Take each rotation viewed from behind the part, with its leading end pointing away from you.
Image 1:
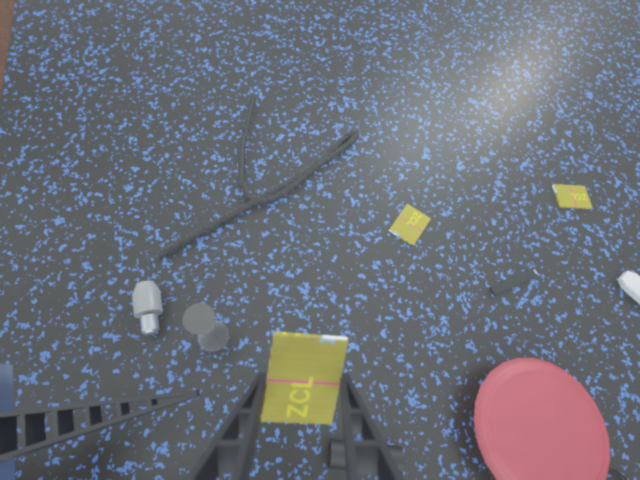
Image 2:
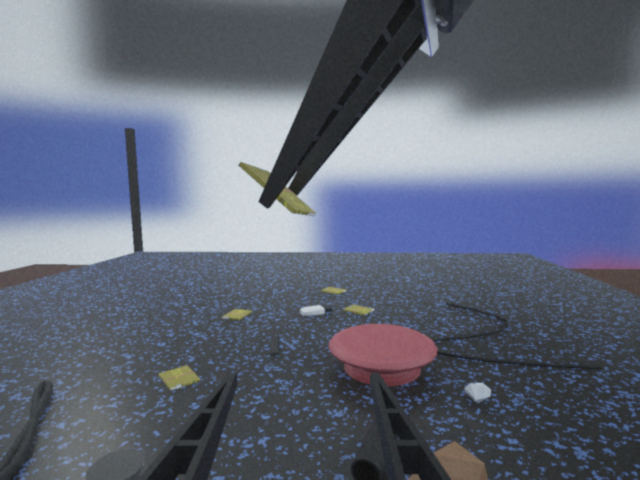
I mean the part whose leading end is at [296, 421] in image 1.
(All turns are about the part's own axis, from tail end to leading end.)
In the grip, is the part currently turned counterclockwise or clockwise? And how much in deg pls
8.4° counterclockwise
